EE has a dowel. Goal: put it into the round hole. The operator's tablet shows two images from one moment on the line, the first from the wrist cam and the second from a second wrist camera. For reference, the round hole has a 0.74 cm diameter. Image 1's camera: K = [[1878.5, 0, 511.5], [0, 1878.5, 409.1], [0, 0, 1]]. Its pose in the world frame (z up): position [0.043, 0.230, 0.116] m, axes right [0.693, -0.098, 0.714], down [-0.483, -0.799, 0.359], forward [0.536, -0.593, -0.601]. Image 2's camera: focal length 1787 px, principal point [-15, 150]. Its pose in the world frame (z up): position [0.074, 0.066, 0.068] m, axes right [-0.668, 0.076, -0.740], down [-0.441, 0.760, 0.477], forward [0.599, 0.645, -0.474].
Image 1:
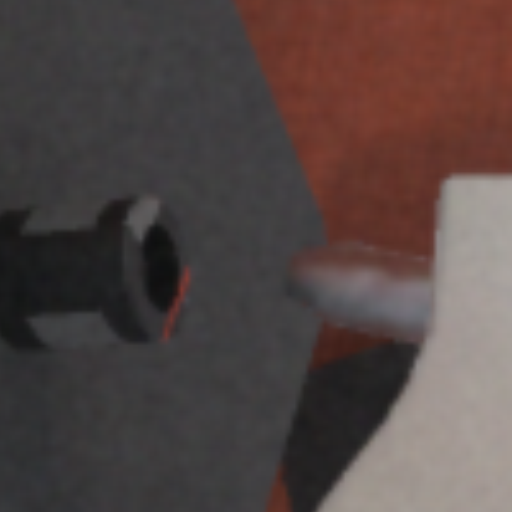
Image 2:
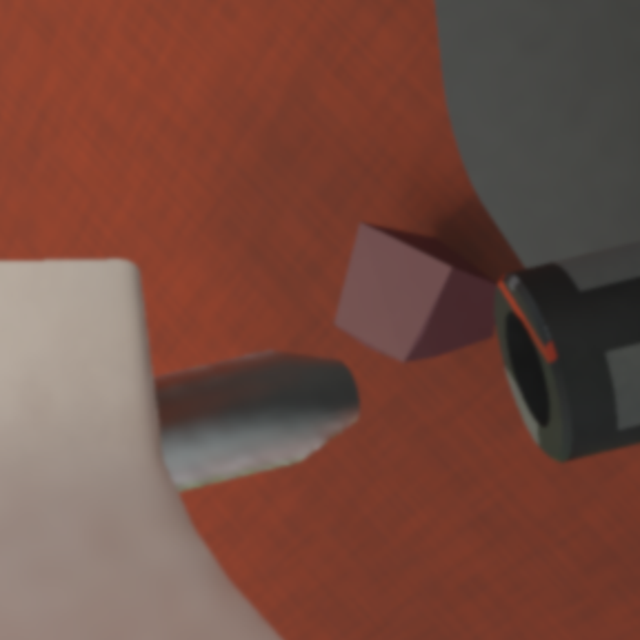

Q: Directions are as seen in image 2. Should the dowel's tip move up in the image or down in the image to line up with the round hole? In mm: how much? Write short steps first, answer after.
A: Leading end at [344, 391], round hole at [527, 368]
Gap along the axis ≈ 11.4 mm
Pushed straight in, it lands at [526, 346]
Its miss has a component of 21.6 px up in the image
Scale that way ≈ 16.52 px/mm
Offset = 21.6 / 16.52 = 1.3 mm
=> Down, 1.3 mm
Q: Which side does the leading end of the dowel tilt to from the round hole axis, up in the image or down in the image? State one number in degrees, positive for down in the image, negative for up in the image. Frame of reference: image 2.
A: 0
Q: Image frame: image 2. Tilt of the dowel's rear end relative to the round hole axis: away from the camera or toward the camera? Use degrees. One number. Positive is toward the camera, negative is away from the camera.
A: 16
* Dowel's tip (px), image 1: [295, 273]
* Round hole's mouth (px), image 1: [160, 268]
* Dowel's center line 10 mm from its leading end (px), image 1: [408, 298]
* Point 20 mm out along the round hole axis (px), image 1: [388, 247]
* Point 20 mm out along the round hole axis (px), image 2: [212, 445]
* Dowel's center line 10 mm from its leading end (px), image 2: [193, 427]
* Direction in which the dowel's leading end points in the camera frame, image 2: [0.95, -0.18, 0.26]
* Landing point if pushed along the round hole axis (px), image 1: [168, 285]
